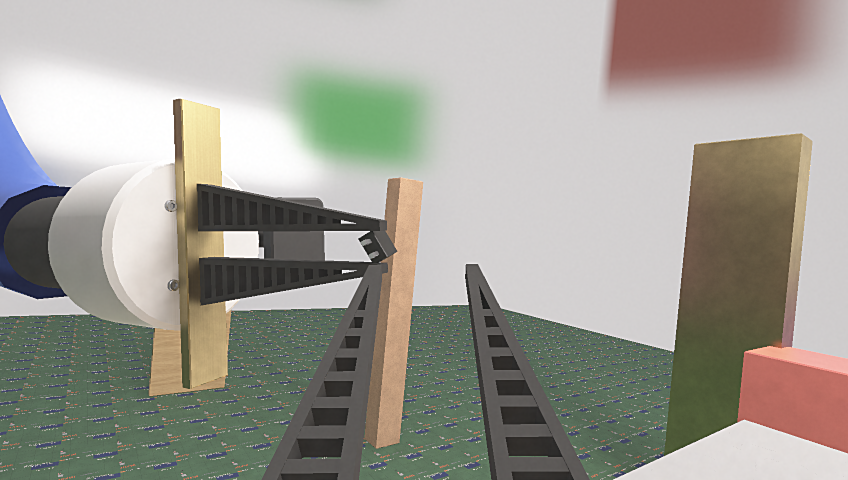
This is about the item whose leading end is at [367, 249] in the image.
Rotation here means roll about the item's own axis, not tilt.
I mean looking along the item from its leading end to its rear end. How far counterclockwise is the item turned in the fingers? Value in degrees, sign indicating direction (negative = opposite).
30
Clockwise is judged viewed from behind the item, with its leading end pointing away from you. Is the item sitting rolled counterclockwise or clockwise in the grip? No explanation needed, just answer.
clockwise
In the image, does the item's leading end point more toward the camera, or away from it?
toward
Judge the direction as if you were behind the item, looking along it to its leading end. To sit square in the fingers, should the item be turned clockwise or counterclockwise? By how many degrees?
counterclockwise, 30°
